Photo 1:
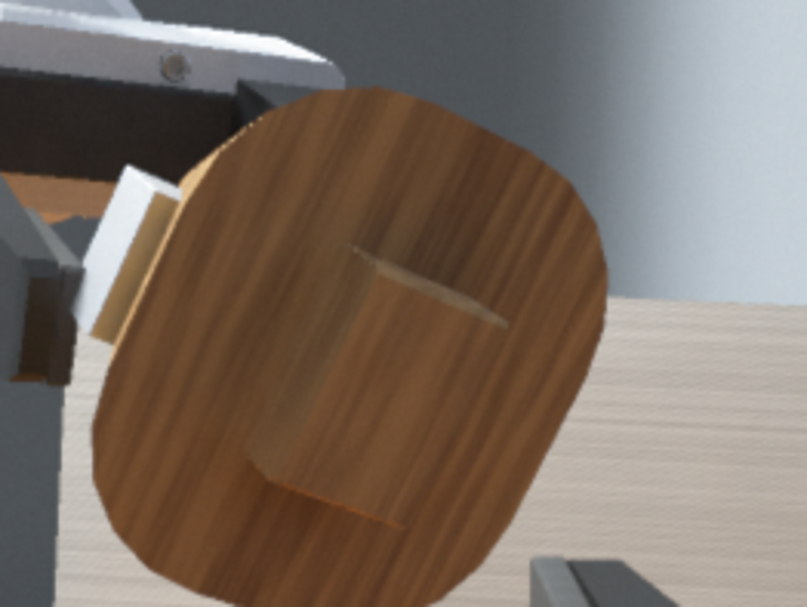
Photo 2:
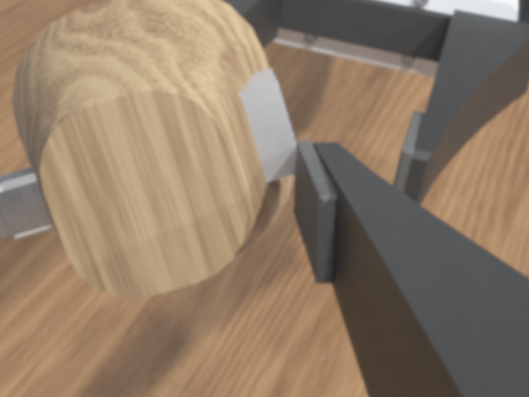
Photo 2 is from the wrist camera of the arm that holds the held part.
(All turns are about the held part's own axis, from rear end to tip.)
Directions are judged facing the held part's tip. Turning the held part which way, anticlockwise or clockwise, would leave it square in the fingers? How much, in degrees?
Anticlockwise, 17 deg
